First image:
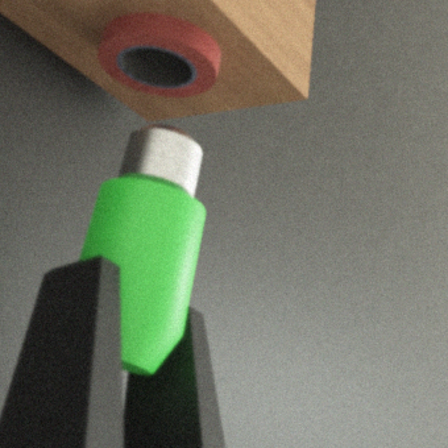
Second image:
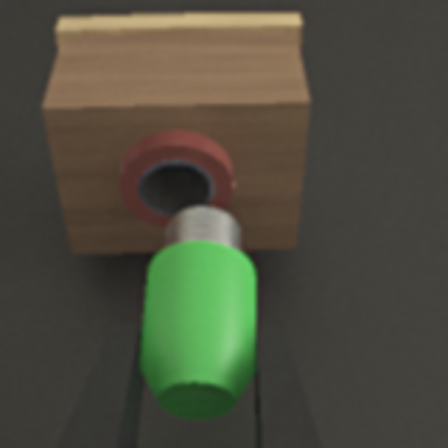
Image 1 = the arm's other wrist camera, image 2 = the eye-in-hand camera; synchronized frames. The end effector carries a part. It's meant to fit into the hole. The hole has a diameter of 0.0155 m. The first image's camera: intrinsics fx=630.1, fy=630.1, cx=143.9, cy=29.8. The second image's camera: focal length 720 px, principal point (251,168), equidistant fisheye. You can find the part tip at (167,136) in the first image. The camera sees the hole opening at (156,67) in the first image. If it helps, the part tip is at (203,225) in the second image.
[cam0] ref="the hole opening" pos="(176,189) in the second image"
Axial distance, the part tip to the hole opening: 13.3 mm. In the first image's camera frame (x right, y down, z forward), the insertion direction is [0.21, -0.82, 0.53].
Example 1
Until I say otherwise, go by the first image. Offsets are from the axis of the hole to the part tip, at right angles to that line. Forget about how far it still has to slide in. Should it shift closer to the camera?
Yes
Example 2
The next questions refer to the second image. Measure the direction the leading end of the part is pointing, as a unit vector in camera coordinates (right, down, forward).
[-0.02, -0.66, 0.75]
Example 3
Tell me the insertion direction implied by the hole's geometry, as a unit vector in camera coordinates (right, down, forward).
[-0.06, -0.66, 0.75]
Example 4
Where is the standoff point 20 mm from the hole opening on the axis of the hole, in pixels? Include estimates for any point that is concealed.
(174,255)
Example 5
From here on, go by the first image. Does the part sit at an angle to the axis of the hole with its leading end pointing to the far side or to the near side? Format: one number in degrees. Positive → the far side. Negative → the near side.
2
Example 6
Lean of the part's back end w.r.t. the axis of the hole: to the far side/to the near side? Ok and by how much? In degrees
near side, 2 deg
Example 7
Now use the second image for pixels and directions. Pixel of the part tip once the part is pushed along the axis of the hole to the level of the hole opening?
(203,183)
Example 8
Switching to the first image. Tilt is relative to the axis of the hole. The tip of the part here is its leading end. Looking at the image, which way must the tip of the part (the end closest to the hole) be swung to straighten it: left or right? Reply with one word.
left
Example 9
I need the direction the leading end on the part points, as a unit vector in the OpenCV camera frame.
[0.24, -0.80, 0.55]
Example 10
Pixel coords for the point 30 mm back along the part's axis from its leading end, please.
(131,286)
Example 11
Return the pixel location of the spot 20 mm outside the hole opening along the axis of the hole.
(136,155)
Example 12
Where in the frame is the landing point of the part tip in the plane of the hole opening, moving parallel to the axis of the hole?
(179,80)
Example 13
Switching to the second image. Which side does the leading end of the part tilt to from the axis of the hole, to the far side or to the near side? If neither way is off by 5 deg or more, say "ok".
ok
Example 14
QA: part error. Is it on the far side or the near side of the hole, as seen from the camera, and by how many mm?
Near side, 2 mm
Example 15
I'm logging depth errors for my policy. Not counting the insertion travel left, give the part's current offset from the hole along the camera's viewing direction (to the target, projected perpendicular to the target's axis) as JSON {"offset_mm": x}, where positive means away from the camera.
{"offset_mm": -2}
